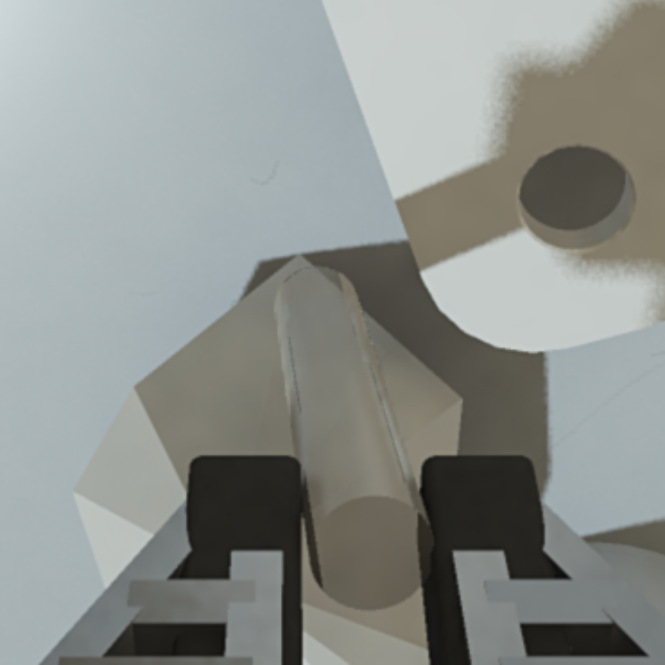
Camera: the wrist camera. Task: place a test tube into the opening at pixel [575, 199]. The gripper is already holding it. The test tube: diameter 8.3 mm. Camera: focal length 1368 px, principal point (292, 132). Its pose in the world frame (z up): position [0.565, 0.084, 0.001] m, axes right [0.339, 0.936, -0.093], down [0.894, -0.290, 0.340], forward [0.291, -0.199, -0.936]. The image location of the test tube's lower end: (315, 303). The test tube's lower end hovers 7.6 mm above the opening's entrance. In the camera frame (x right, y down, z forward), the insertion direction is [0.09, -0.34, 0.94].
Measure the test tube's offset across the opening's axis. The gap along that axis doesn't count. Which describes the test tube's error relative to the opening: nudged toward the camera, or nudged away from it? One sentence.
It's nudged away from the camera.
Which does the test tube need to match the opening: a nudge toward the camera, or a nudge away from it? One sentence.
It needs a nudge toward the camera.
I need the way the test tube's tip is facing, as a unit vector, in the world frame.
[0.06, -0.19, -0.98]
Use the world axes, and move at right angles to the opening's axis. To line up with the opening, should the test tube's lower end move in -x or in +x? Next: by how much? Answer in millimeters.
+x, 0.4 mm
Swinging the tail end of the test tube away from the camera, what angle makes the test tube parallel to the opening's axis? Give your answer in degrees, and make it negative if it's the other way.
6
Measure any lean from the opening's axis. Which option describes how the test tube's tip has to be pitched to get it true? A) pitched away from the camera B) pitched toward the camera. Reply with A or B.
B
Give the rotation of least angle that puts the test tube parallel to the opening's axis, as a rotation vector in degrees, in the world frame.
[11, 3, 0]
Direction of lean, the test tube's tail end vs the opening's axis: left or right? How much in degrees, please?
right, 9°
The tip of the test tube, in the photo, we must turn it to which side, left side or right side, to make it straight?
right
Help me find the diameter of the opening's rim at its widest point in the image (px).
114 px
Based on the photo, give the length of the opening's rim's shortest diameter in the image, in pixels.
102 px
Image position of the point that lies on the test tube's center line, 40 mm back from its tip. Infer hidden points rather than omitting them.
(360, 500)
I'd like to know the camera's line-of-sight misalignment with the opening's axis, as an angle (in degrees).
23°
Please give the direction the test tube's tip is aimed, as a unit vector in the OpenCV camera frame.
[-0.06, -0.23, 0.97]
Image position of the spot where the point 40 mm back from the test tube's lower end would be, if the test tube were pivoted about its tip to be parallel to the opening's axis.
(272, 559)
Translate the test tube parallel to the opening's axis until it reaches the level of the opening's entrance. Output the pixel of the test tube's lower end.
(321, 269)
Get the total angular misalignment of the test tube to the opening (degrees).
11°
